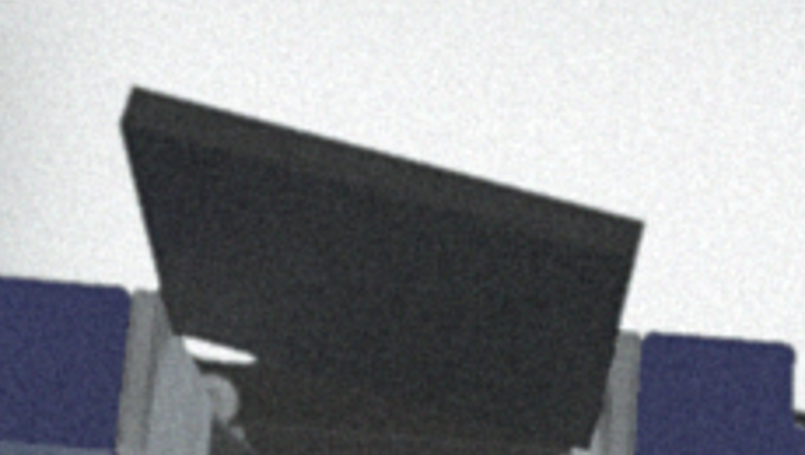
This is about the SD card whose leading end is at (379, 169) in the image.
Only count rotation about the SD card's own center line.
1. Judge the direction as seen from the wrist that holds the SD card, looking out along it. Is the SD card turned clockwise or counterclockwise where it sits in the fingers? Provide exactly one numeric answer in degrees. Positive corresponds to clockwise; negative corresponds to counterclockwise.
-11.0
